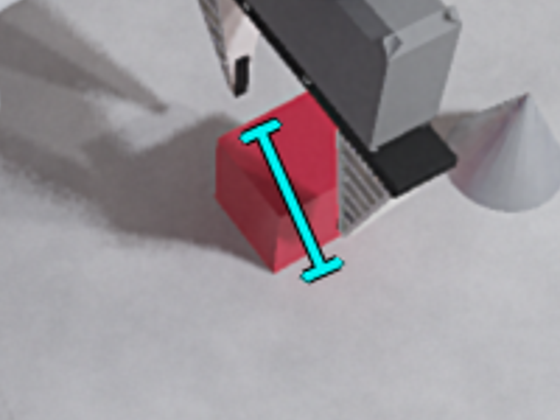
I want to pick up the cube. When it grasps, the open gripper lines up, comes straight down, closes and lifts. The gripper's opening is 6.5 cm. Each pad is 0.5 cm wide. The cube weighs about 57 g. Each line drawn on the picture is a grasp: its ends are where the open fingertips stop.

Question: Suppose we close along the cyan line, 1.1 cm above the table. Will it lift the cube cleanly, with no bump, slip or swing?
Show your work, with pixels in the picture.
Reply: Open fingertips: (260, 131) and (322, 269)
Way in: clear.
The fingers overlap it by 2.9 cm from their tips.
Width at the pads: 4.1 cm
Once gripped, the pads press on it about 15° from head-on.
Weight: about 57 g
Center of mass: (290, 183), 0.1 cm horizontally from the middle of where it's gripped
The pads can hold that.
Answer: Yes
